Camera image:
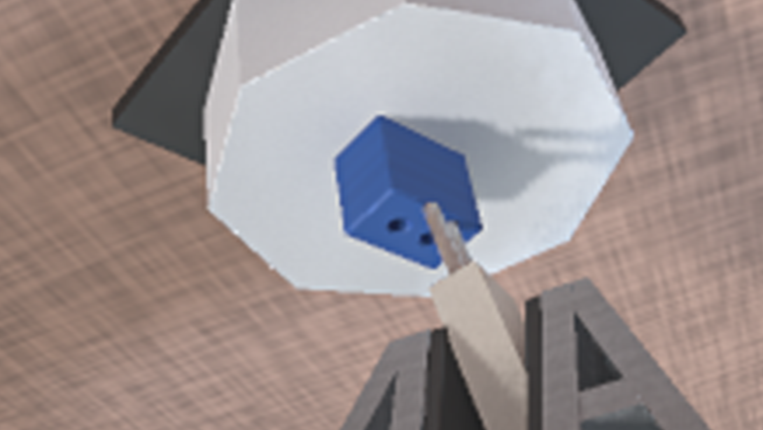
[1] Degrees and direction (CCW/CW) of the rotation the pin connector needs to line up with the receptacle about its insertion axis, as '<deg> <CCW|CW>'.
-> 21 CCW
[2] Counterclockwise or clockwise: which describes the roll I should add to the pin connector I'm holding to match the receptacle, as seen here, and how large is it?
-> Counterclockwise, 21°.
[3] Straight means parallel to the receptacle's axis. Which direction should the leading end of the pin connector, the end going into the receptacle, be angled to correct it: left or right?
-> right
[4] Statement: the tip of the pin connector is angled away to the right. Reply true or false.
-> false
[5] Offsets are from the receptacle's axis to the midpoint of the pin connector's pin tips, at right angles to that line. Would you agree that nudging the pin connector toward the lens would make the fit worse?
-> Yes
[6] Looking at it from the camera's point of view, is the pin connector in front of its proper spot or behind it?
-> front
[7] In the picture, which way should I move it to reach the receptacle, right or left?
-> left
